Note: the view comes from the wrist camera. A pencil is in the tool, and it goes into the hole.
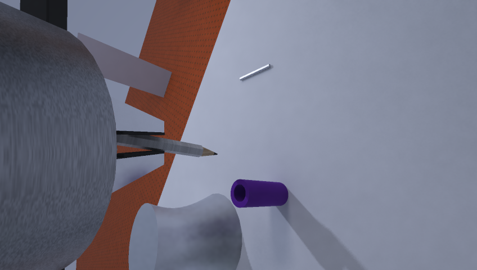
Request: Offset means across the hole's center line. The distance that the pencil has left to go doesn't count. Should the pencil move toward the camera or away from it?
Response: toward

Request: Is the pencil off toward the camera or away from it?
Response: away

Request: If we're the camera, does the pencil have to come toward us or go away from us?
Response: toward us

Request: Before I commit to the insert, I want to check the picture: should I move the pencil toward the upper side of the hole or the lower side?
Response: Move it toward the lower side in the picture.

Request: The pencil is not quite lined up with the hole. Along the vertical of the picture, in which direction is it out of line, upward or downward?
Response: Upward

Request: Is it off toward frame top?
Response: Yes

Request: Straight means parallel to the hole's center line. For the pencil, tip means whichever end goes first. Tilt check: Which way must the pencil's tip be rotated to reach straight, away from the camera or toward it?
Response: The tip must be rotated 2° away from the camera.

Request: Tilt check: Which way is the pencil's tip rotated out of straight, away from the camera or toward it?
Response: The tip is rotated 2° toward the camera.
